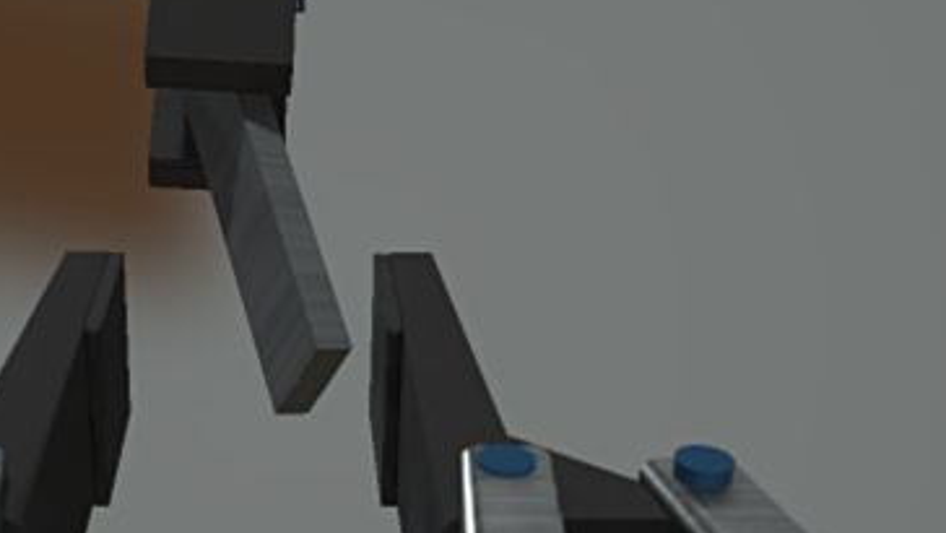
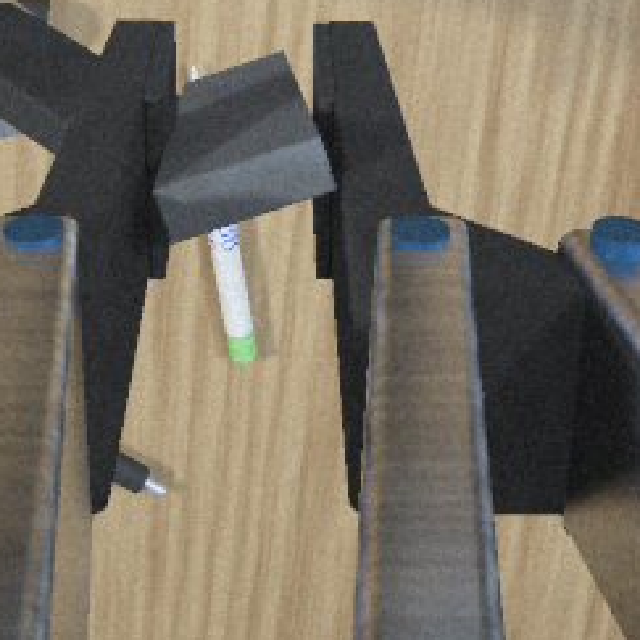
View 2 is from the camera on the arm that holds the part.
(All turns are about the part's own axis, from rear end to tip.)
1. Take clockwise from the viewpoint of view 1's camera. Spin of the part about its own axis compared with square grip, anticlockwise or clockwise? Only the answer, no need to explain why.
clockwise
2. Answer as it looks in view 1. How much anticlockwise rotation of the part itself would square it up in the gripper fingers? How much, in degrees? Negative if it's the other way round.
18.5
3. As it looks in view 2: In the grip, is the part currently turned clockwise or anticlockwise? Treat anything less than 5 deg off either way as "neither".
anticlockwise
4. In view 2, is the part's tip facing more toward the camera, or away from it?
away
